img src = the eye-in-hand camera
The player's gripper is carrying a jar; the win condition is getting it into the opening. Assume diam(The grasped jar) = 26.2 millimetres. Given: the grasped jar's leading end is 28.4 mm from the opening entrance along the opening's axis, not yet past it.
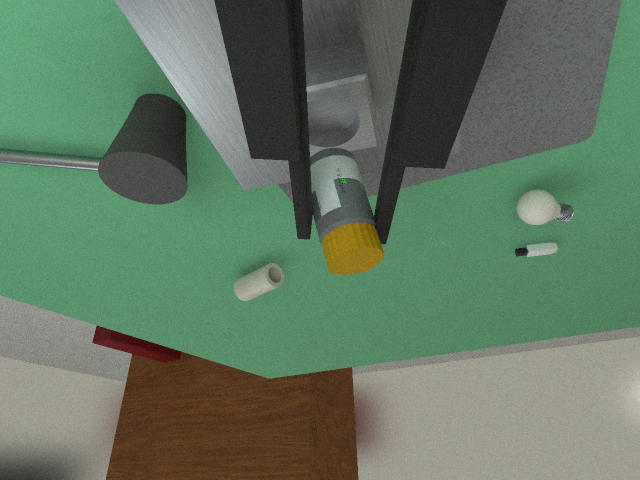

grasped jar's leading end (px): [328, 163]
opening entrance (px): [327, 124]
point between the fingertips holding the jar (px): [342, 228]
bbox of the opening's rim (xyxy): [294, 98, 359, 147]
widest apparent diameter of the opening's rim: 65 px
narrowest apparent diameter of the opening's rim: 49 px
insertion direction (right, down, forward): [-0.02, -0.86, 0.50]
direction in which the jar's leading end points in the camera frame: [-0.20, -0.85, 0.48]
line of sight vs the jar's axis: 51 degrees
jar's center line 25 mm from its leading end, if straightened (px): [330, 205]
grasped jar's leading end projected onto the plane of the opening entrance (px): [326, 122]
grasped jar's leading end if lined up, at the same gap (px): [328, 165]

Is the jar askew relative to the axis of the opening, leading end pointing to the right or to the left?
left

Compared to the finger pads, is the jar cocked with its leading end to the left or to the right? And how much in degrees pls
16 degrees left

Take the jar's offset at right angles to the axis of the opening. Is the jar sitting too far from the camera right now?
No

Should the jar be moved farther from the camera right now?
Yes
